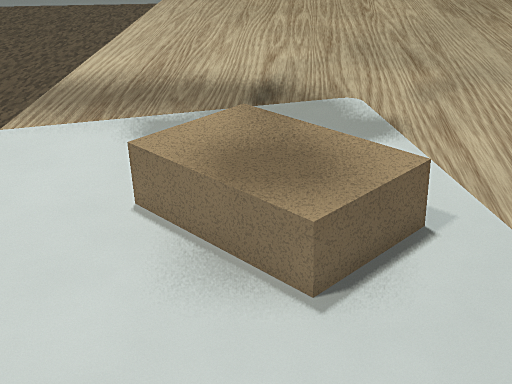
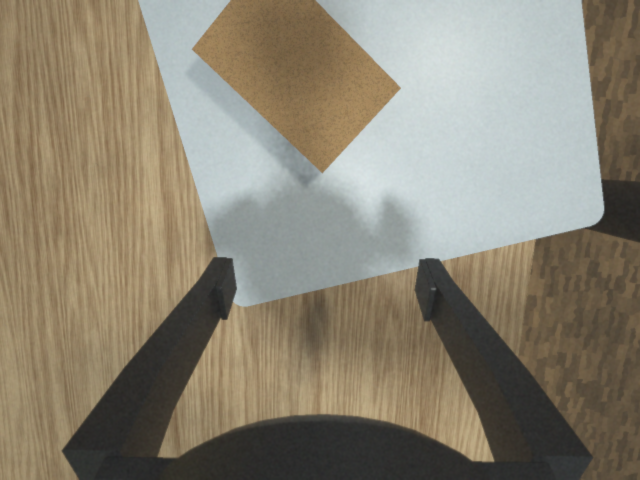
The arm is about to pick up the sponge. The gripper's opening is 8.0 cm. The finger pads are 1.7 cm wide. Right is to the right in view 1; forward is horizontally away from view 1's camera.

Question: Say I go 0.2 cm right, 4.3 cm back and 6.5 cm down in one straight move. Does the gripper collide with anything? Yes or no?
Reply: No
